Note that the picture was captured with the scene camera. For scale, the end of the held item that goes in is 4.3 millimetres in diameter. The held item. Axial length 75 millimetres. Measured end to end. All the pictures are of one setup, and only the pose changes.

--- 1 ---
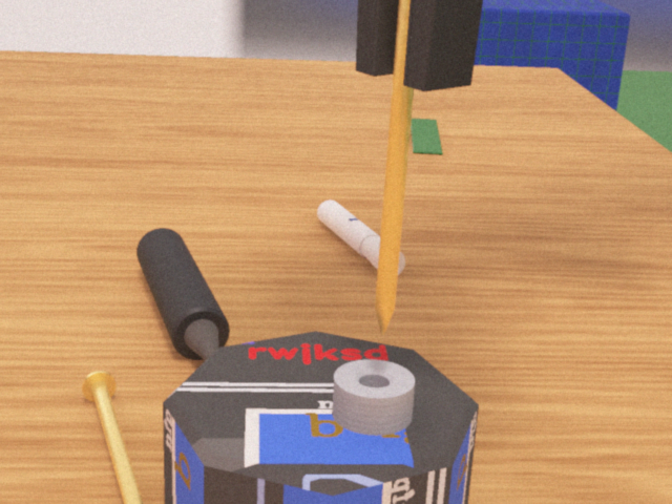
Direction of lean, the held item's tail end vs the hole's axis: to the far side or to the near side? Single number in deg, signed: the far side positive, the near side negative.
0
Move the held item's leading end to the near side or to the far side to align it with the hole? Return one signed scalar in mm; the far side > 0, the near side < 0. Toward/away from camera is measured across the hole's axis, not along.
0.7
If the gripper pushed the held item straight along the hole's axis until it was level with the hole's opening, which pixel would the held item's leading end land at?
(379, 380)

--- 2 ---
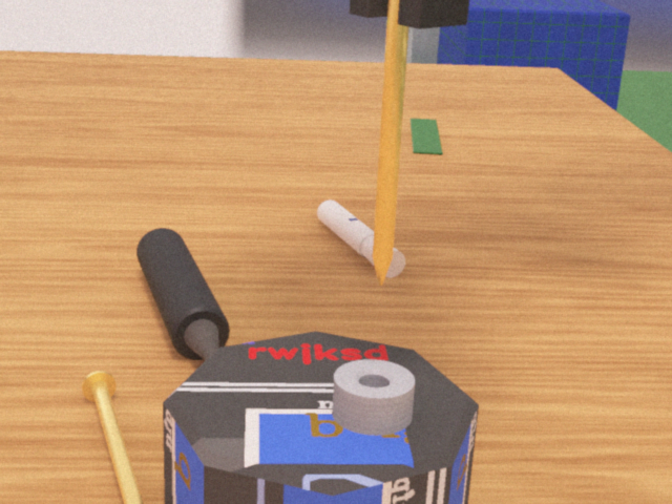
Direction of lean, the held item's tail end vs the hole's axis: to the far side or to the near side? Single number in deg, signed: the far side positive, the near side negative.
0
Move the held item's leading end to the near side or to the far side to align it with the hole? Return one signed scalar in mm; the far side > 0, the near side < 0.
0.0
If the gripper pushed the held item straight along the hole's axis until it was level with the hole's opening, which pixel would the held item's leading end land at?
(374, 378)

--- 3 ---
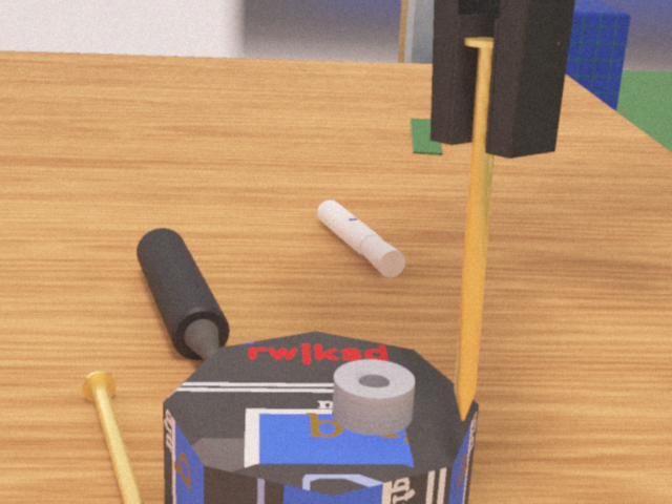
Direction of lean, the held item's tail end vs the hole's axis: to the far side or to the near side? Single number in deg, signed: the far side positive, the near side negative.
4
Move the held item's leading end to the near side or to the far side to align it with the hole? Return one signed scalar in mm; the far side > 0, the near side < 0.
18.3
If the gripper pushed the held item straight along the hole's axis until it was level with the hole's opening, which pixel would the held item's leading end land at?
(461, 429)

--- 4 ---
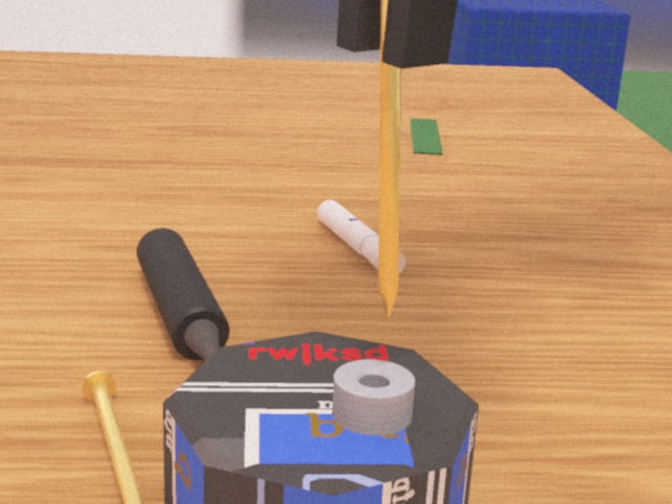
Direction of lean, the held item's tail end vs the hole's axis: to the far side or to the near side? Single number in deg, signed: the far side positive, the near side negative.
3
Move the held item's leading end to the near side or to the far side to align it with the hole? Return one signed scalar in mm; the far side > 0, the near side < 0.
-2.1
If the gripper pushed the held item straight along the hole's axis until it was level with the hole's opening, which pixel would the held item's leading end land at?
(383, 374)

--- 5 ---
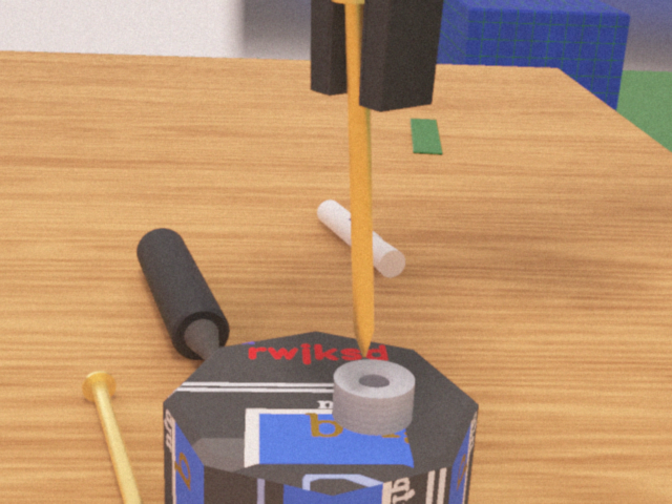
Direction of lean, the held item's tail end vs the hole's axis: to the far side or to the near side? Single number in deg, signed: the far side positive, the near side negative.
-5
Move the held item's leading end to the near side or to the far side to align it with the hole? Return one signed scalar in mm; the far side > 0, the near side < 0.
9.8
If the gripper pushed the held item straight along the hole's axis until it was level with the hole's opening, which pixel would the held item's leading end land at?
(361, 399)

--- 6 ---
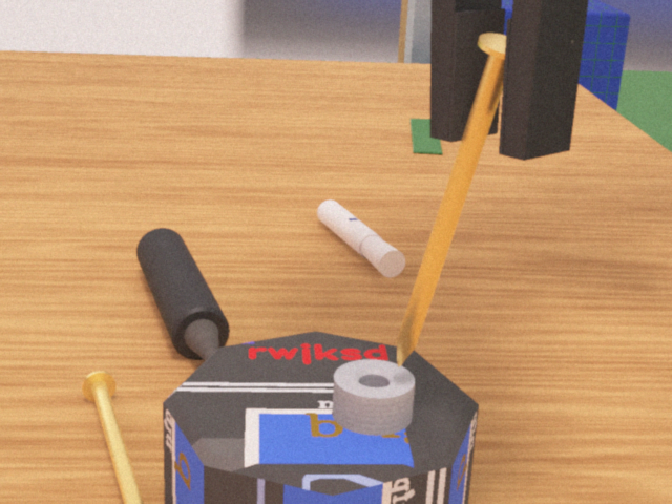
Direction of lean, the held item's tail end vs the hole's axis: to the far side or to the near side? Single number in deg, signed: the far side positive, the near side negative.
-11
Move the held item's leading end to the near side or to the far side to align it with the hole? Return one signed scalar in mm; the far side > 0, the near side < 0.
2.4
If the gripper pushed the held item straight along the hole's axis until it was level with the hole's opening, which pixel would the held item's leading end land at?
(397, 385)

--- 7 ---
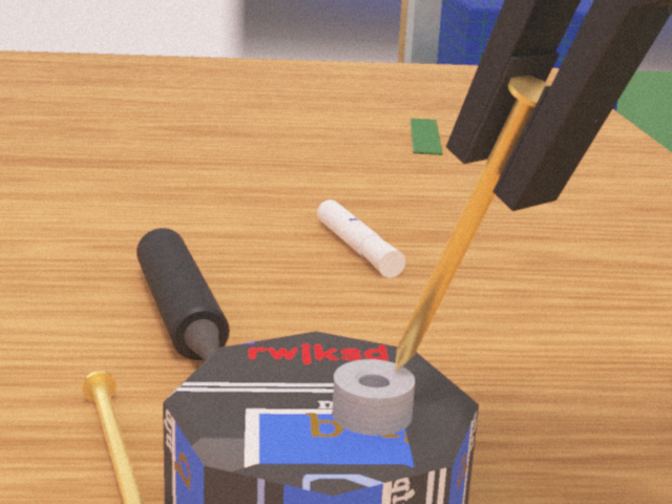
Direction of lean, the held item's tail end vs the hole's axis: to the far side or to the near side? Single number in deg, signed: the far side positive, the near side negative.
-17
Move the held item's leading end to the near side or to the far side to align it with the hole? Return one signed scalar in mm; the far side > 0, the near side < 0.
-4.1
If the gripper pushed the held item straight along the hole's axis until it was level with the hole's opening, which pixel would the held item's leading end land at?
(396, 371)

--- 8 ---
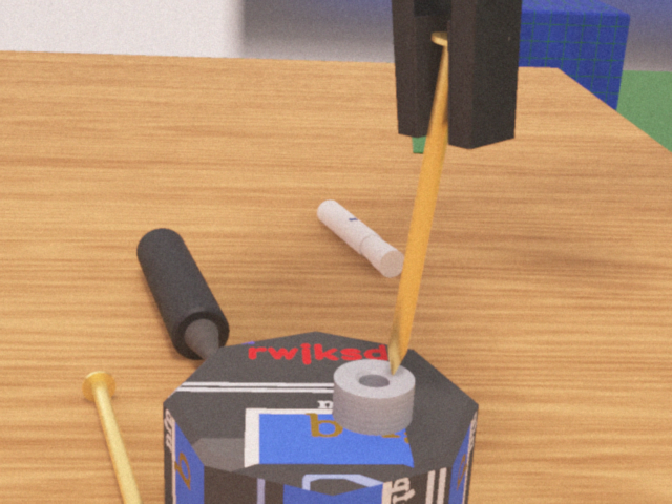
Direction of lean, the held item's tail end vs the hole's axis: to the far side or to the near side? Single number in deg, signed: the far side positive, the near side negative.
-2
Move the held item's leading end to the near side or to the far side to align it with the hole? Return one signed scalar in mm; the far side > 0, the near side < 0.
-1.5
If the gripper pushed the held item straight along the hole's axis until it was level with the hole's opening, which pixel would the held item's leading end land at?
(392, 376)
